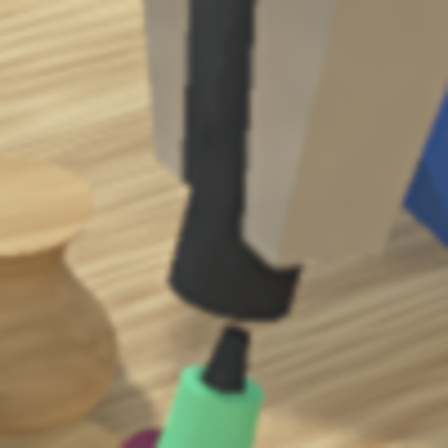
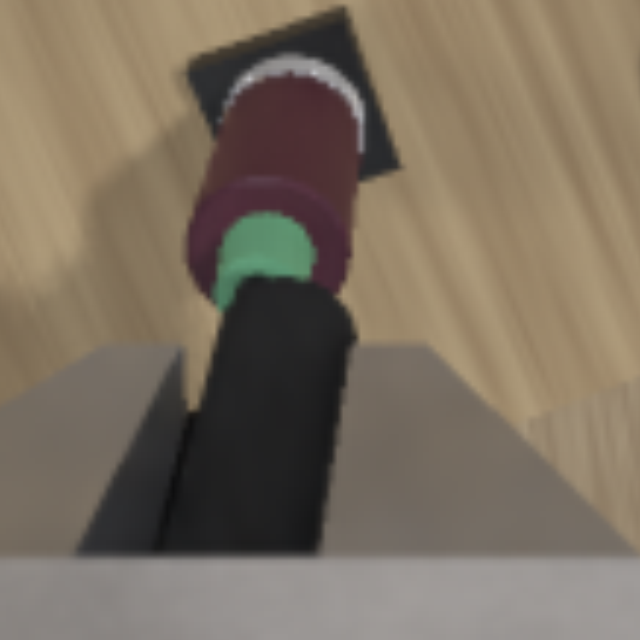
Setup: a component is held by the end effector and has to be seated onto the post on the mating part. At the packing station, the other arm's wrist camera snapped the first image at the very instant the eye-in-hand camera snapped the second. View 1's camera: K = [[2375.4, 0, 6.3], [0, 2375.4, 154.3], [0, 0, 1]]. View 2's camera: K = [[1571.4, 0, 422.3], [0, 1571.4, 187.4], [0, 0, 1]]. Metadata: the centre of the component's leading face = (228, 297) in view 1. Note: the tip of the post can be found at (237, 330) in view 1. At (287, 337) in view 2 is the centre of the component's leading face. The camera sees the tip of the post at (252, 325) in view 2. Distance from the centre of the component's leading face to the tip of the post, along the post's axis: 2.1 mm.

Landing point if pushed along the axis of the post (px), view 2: (289, 326)
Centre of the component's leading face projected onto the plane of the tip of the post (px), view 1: (223, 315)
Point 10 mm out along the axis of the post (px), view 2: (241, 380)
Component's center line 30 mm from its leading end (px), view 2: (255, 534)
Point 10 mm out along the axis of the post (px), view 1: (261, 238)

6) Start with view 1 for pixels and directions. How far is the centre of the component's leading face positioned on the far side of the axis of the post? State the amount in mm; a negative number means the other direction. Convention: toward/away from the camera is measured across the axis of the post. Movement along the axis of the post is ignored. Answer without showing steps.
3.0

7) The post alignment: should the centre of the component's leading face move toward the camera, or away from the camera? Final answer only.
Toward
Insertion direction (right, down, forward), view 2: [0.00, -0.40, 0.92]
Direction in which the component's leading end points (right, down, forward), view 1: [-0.21, 0.93, 0.32]
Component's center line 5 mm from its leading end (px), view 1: (240, 251)
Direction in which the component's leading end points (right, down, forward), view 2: [0.00, -0.40, 0.92]

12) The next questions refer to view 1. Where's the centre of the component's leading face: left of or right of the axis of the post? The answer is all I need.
Left
